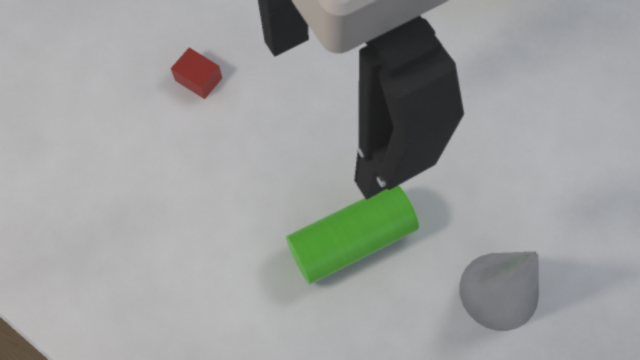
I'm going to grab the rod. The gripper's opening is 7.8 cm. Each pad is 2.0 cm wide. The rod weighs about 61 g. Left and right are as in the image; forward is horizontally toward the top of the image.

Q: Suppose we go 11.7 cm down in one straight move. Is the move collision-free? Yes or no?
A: No
